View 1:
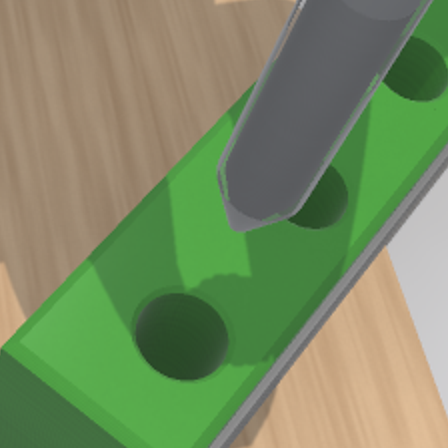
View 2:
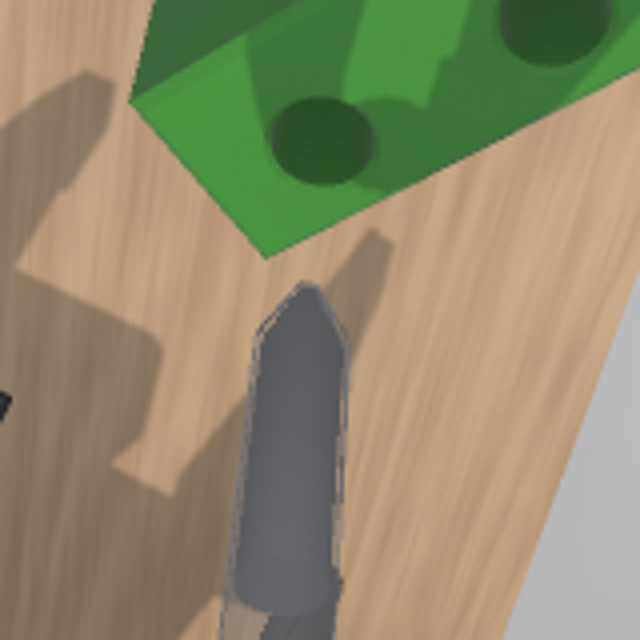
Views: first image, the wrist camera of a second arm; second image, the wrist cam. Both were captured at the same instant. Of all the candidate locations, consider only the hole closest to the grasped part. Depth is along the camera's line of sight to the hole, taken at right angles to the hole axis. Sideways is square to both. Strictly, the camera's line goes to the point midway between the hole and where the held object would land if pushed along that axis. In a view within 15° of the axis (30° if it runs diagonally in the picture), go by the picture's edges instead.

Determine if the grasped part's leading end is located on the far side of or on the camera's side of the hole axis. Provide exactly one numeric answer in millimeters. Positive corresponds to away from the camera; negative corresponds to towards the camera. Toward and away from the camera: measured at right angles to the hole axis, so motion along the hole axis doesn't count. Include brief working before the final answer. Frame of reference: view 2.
View 2: tip at [307, 289], hole at [321, 146]
View 1: tip at [238, 222], hole at [183, 333]
Let g be the gap along the axis, d the offset away from view 2's camera, and s the offset to the right in view 2
s ≈ -0.3 mm
In view 2 it looks 17.7 mm out along the axis: 0.57 g + 0.82 d = 17.7
In view 1 it looks 16.3 mm out along the axis: 0.48 g - 0.65 d + 0.59 s = 16.3
Solving: g = 32.7 mm, d = -1.2 mm
Answer: -1.2
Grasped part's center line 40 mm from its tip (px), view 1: [345, 30]
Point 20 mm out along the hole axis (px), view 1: [217, 274]
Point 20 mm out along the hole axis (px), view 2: [314, 233]
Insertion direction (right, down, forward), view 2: [0.04, -0.74, 0.67]
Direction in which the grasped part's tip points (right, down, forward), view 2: [0.04, -0.74, 0.67]
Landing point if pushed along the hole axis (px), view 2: [320, 139]
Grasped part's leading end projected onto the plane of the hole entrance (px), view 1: [180, 327]
